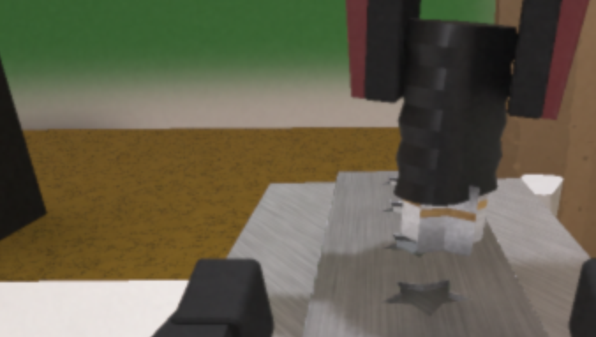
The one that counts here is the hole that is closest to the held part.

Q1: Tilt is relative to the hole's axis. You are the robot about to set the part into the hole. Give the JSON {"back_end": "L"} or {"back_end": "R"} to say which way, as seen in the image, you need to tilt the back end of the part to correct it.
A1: {"back_end": "L"}
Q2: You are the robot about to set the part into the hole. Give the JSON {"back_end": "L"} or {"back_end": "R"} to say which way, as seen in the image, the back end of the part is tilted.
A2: {"back_end": "R"}
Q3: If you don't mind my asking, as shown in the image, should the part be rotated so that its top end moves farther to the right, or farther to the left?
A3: Its top end should move 5° farther to the left.
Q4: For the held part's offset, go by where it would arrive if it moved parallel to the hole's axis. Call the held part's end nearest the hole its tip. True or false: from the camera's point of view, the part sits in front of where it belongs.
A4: False
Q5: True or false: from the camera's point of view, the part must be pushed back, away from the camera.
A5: False
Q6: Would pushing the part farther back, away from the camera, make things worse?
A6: Yes
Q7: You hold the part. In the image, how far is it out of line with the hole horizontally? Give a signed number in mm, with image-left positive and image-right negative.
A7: -3.6 mm
